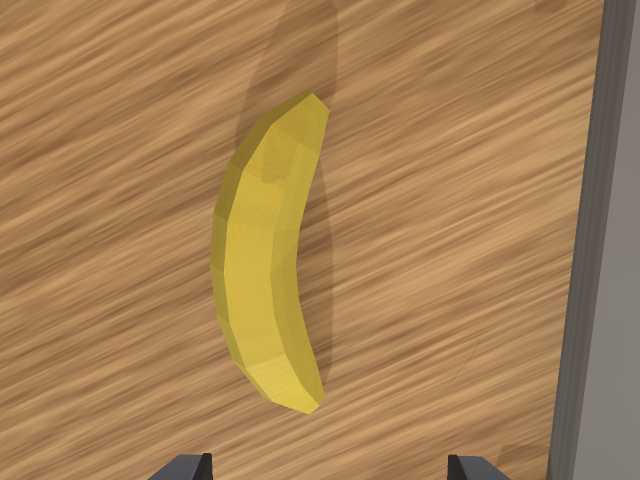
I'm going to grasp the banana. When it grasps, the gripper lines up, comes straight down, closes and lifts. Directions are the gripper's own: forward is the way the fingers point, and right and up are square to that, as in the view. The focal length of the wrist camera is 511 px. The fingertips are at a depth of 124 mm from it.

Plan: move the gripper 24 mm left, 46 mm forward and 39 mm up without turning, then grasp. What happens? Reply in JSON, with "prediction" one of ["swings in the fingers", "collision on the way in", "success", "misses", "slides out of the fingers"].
{"prediction": "success"}
